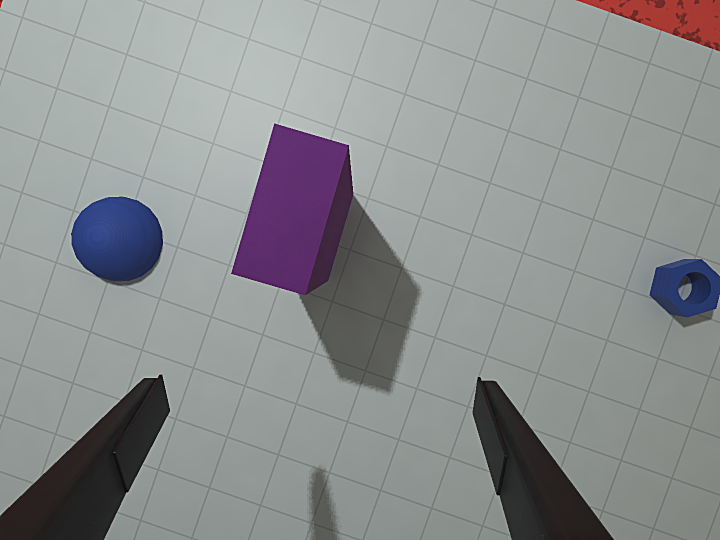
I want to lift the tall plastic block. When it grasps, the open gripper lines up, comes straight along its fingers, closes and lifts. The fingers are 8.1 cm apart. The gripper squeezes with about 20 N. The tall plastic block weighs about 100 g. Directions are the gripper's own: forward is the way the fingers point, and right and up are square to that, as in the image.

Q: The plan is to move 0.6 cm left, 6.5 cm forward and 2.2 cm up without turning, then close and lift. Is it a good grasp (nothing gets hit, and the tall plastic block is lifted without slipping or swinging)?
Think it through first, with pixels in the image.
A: Open fingertips: (207, 224) and (428, 226)
Their height above the table: 7.2 cm
Way in: clear.
The fingers overlap it by 3.8 cm from their tips.
Width at the pads: 2.7 cm
Once gripped, the pads press on it head-on.
Weight: about 100 g
Center of mass: (308, 223)
The pads can hold that.
Answer: Yes.

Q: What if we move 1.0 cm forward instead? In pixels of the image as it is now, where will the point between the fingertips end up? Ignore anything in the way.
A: (323, 370)

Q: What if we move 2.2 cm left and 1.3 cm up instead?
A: (232, 352)
